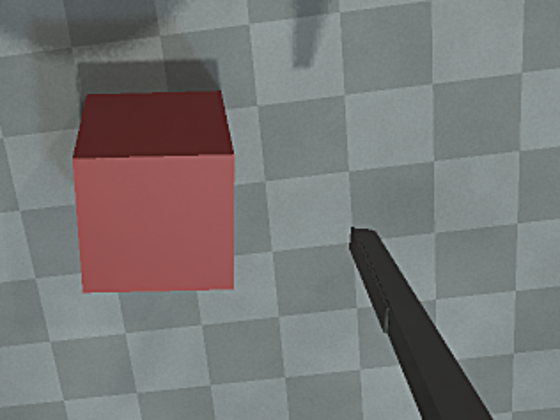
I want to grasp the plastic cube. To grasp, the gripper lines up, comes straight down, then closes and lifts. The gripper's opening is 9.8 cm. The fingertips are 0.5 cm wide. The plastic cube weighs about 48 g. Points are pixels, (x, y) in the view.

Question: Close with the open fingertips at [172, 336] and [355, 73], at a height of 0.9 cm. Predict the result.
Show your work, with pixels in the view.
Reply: Way in: clear.
Between the pads: nothing. They close 0.4 cm to the side of it.
Answer: The fingers miss it, and close on air.
